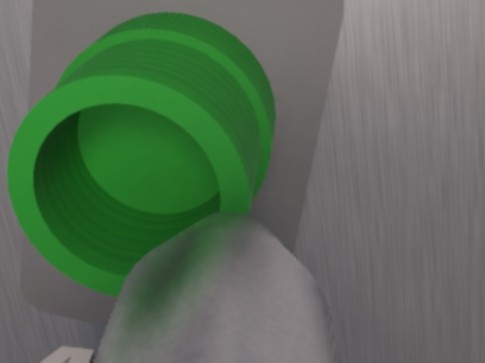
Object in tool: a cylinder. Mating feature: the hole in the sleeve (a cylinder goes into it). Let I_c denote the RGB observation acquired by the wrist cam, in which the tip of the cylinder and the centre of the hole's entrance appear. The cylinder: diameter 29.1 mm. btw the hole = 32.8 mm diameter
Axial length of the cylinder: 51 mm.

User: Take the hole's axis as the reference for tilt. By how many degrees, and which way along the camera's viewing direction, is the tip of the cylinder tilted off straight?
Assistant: 2° away from the camera

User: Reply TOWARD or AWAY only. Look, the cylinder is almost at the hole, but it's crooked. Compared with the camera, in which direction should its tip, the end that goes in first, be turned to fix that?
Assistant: TOWARD

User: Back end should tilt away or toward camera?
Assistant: away

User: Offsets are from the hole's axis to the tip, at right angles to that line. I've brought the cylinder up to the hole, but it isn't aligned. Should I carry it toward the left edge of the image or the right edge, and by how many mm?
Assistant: The left edge, 20 mm

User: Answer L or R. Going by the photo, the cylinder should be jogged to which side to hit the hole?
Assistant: L

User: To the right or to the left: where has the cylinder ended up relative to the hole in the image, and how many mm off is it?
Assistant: To the right, 20 mm

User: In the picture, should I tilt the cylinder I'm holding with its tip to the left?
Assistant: No

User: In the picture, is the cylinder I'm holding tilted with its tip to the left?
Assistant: Yes
